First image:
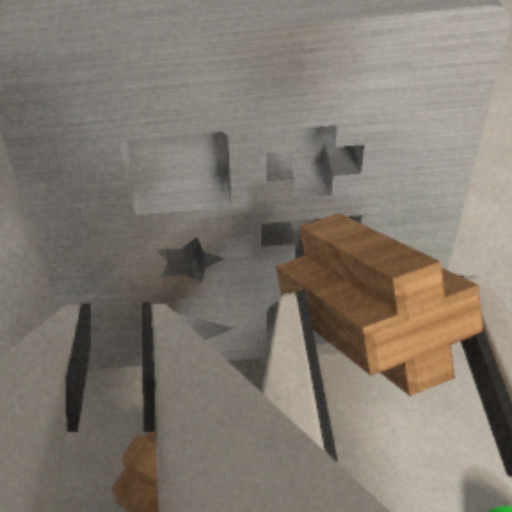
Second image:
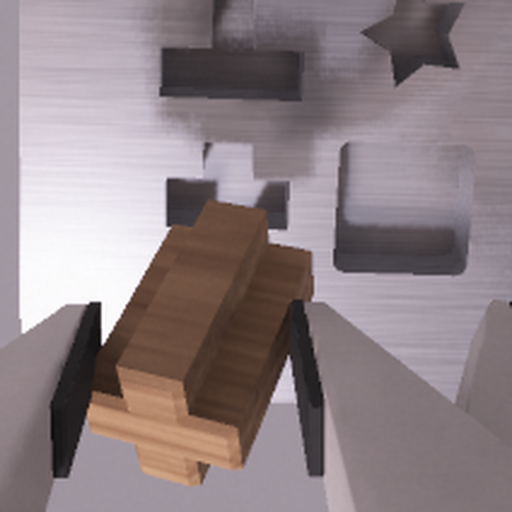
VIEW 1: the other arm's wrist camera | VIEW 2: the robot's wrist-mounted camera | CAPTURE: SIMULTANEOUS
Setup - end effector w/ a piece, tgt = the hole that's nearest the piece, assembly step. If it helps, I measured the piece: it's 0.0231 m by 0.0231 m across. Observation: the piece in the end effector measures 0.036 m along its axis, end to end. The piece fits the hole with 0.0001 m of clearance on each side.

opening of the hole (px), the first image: [314, 163]
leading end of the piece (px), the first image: [325, 267]
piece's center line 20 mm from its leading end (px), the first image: [377, 300]
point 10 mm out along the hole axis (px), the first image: [321, 192]
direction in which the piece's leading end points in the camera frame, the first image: [-0.28, -0.23, 0.93]
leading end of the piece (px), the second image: [245, 253]
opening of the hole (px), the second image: [227, 203]
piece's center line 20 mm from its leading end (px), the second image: [199, 347]
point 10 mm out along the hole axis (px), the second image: [227, 218]
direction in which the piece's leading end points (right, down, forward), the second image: [0.34, -0.62, 0.71]
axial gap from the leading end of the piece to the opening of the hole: 32 mm
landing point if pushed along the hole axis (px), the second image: [242, 201]
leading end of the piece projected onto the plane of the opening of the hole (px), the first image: [302, 166]
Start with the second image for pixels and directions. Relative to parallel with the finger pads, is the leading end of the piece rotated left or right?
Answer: right
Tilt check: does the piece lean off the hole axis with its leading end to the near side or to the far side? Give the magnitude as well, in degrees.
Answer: 28° to the near side
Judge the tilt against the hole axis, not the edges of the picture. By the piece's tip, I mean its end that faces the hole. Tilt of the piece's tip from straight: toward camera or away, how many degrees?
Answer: Toward, 28°
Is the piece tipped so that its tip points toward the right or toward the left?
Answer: Its tip points toward the right.
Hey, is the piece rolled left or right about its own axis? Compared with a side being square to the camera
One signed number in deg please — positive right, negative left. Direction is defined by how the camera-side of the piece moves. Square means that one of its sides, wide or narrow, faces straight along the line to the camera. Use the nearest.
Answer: -22
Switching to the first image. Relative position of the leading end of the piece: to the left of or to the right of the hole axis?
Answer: left
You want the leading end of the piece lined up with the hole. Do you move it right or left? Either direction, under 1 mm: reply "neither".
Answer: right
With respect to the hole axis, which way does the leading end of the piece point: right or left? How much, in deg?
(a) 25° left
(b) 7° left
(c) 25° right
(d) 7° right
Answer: a
